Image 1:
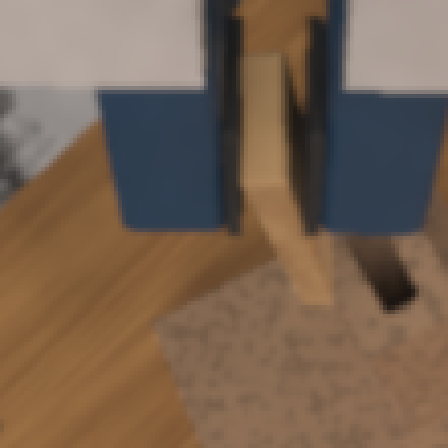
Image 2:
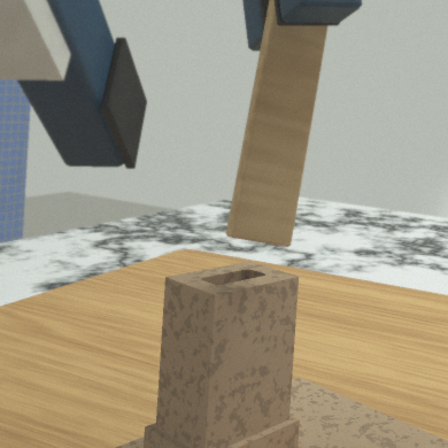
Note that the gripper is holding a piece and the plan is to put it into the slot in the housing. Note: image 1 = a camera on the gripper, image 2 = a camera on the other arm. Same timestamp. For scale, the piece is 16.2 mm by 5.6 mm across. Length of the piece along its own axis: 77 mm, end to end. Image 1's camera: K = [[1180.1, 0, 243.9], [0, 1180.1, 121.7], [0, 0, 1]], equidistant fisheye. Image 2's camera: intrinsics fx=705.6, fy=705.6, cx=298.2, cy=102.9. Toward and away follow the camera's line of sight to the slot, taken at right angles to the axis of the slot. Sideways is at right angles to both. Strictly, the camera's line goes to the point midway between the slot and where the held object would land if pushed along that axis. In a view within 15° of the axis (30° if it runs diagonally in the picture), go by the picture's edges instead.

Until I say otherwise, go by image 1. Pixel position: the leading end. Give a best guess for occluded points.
(317, 260)

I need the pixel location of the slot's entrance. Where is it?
(382, 266)

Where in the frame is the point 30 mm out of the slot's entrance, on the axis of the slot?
(349, 198)

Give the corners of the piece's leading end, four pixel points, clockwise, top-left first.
(304, 220), (328, 219), (331, 302), (306, 303)

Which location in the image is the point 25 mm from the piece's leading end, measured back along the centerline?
(304, 226)

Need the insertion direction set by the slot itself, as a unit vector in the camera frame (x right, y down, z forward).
[0.28, 0.47, 0.83]

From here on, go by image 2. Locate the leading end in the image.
(258, 241)

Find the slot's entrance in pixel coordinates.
(233, 276)

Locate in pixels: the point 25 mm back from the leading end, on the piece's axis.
(275, 145)

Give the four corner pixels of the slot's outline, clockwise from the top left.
(197, 278), (248, 268), (268, 274), (217, 285)

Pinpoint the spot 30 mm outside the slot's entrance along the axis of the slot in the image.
(241, 163)

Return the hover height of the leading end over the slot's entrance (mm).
11.4

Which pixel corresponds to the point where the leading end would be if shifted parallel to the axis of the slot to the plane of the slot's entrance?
(255, 286)

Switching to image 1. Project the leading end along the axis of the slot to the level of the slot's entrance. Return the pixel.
(331, 283)

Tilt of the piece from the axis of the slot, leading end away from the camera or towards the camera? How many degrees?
13° away

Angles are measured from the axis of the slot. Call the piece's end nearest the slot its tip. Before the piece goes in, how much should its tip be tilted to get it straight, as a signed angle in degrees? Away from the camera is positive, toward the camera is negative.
-13°

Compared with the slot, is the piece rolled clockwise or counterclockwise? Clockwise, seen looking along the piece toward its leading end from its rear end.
Clockwise

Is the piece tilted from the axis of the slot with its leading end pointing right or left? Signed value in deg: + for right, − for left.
-3

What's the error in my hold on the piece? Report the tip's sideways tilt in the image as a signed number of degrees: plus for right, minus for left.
-3°

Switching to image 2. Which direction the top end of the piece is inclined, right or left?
It is inclined to the right.

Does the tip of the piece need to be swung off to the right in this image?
Yes.

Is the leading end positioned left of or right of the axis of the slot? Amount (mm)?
5.6 mm right
